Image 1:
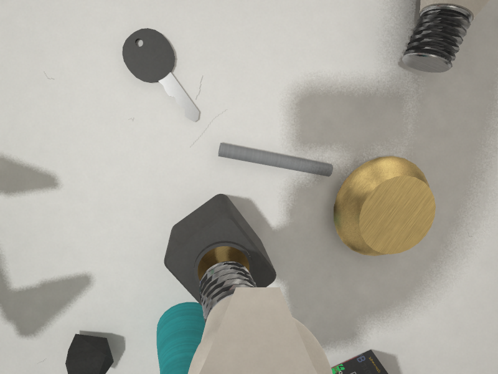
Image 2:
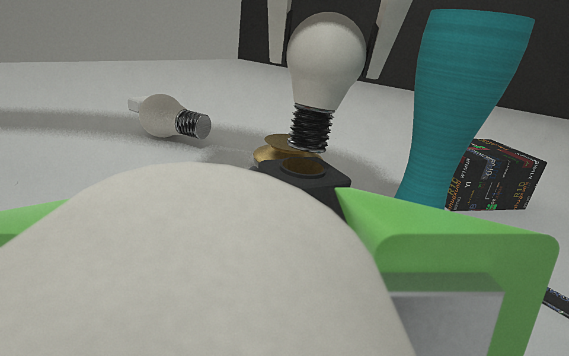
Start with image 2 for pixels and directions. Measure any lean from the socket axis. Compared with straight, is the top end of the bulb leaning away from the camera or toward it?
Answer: Away

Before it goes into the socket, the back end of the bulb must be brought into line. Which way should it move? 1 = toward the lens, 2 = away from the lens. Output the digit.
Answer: 1

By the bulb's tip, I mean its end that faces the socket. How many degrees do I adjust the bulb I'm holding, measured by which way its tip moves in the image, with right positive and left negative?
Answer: 3°

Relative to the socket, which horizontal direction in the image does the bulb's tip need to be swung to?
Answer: Right
